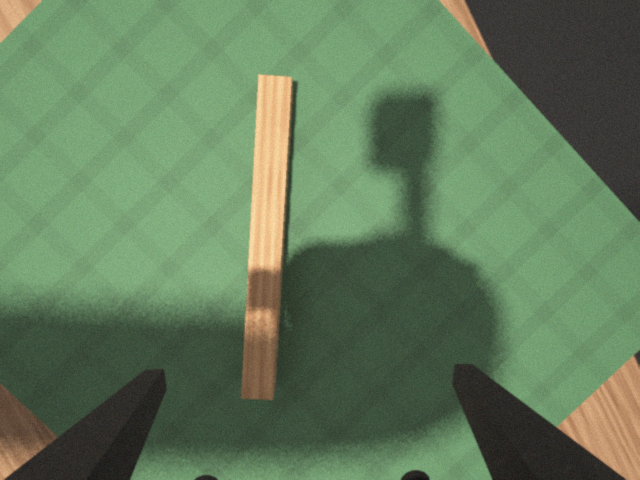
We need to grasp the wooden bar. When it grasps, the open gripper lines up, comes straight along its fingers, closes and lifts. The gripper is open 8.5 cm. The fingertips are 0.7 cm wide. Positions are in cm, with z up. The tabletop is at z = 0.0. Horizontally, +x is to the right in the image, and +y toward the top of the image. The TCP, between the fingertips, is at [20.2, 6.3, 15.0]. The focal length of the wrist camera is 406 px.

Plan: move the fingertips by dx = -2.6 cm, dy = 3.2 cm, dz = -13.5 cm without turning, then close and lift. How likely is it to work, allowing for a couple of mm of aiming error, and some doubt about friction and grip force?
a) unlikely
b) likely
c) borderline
b
